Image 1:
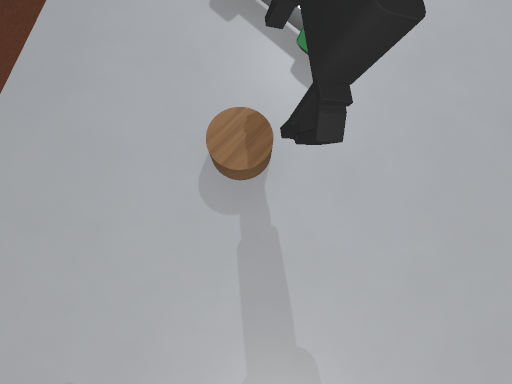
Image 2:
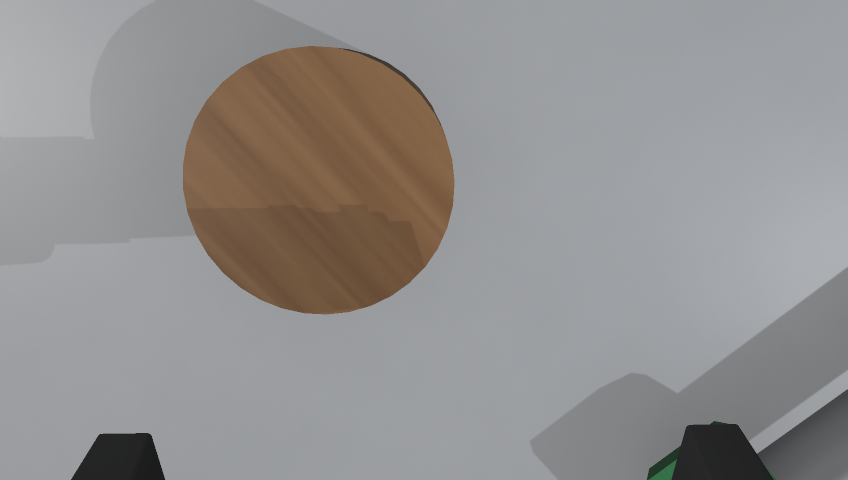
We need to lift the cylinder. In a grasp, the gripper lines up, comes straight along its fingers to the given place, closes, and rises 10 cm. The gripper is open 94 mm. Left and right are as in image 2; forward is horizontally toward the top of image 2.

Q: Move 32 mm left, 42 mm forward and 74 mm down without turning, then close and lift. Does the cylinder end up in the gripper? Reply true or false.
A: true

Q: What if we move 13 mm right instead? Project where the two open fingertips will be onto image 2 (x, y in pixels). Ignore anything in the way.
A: (233, 463) and (749, 454)

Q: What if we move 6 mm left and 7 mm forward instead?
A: (123, 428) and (648, 420)

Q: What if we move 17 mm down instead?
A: (188, 419) and (649, 412)

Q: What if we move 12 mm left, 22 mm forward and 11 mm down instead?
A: (104, 324) and (602, 318)

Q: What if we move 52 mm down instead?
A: (229, 352) and (606, 347)

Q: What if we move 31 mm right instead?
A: (331, 462) and (846, 454)

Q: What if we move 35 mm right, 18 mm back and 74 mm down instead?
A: (376, 381) and (705, 376)
